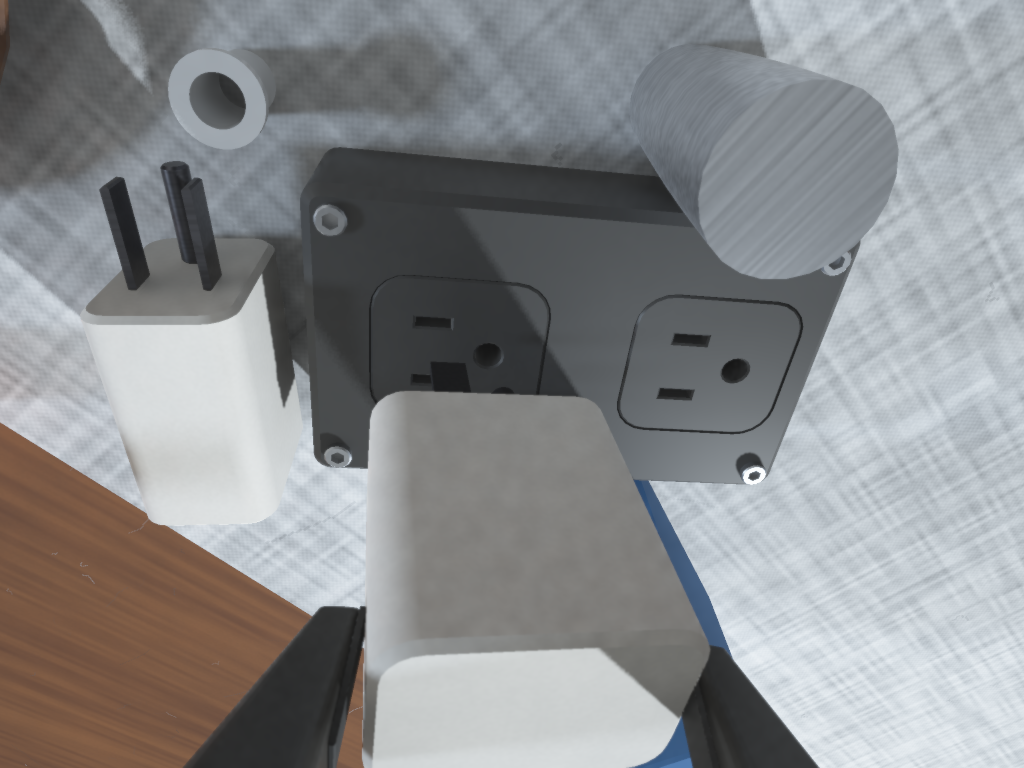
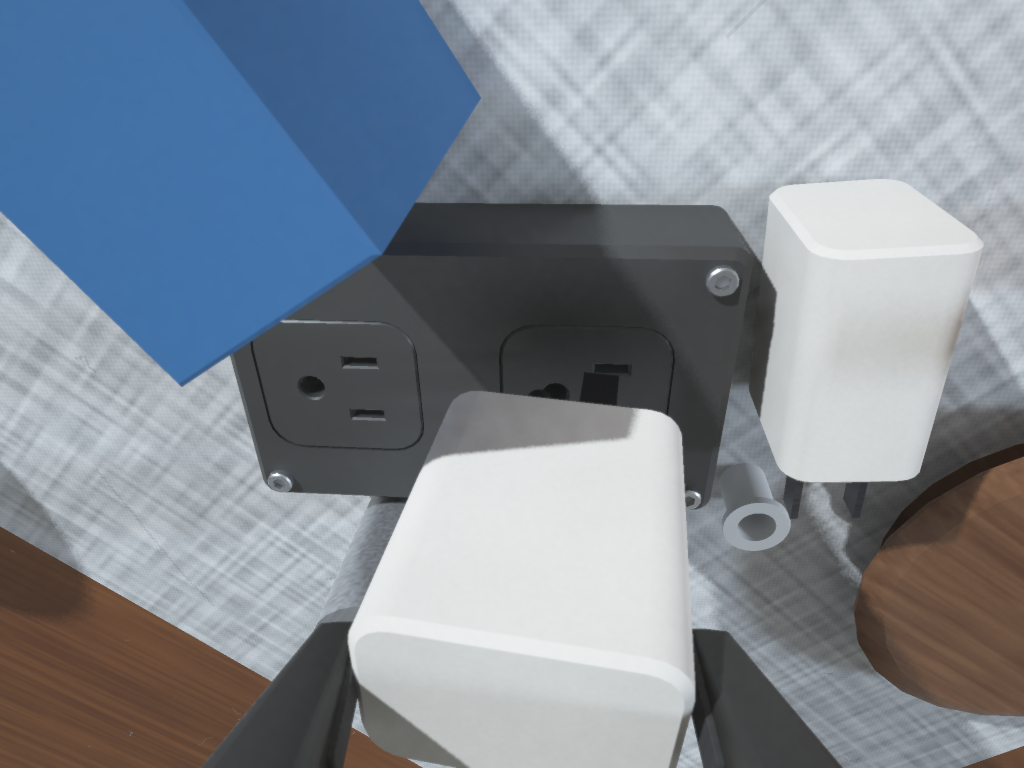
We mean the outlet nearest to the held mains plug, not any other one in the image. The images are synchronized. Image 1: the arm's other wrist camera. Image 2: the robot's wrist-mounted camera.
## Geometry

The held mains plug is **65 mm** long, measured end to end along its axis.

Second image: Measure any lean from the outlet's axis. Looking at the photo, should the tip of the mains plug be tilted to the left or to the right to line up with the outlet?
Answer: To the left.
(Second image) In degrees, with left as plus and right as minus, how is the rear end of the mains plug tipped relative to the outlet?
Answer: +5°
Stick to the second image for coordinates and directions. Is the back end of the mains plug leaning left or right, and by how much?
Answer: Left, 5°
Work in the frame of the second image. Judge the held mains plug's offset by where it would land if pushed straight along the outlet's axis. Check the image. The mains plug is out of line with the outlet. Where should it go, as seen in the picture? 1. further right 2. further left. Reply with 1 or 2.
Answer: 1
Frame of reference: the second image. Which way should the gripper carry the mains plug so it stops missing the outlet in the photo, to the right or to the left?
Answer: It should carry it to the right.
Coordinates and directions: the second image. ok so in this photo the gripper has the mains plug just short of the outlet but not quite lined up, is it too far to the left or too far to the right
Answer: too far to the left
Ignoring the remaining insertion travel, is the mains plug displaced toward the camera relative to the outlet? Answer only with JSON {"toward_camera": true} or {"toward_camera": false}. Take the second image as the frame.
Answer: {"toward_camera": true}
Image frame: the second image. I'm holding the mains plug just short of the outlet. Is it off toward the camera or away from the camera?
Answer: It's off toward the camera.
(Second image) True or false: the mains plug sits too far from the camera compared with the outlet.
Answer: False
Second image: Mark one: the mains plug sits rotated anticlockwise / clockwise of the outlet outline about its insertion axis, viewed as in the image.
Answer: clockwise
